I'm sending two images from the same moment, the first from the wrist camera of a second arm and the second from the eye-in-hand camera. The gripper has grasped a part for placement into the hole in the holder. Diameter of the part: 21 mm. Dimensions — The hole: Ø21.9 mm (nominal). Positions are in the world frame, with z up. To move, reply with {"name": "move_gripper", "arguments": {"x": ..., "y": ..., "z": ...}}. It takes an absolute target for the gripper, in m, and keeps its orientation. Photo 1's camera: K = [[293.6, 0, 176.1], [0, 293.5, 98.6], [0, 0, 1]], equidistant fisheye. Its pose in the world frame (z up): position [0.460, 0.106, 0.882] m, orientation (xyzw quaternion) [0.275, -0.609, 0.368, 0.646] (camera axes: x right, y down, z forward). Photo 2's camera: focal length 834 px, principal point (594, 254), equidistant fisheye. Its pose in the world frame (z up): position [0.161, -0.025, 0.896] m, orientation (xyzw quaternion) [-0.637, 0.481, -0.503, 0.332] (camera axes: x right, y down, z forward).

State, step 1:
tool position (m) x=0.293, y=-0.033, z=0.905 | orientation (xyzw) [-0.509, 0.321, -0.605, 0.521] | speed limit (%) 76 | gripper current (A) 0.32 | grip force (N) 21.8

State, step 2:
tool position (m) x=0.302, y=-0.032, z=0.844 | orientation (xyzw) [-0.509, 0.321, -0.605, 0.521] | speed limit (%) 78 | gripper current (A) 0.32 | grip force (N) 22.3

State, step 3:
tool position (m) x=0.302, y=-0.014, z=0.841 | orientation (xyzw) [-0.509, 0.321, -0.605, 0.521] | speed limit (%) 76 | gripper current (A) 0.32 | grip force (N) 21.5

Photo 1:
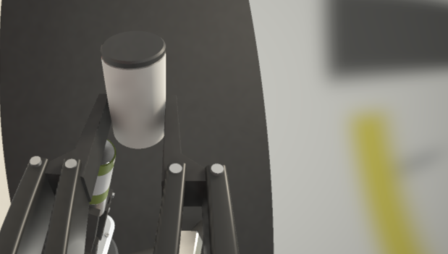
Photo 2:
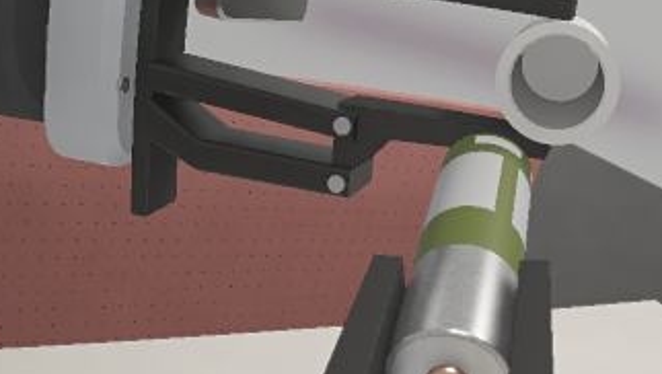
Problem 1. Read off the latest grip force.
21.5 N

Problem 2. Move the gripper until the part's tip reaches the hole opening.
{"name": "move_gripper", "arguments": {"x": 0.307, "y": -0.023, "z": 0.865}}
